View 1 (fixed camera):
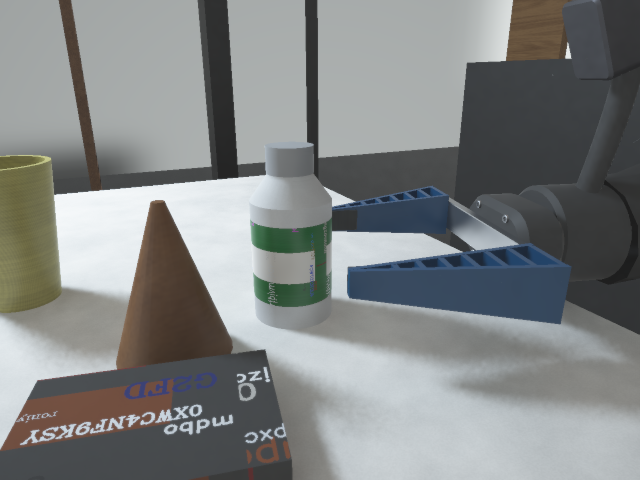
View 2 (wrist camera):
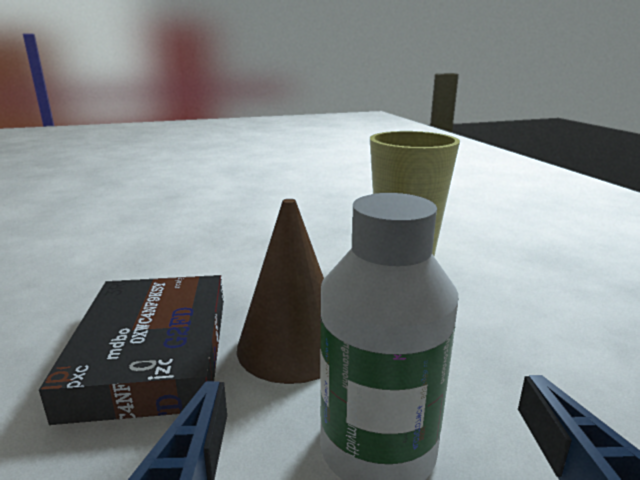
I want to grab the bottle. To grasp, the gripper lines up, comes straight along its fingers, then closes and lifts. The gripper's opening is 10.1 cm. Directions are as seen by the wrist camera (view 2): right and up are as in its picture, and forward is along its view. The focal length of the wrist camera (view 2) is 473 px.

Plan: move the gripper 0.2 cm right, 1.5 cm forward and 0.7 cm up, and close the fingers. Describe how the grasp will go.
It's held firmly, and lifts cleanly.
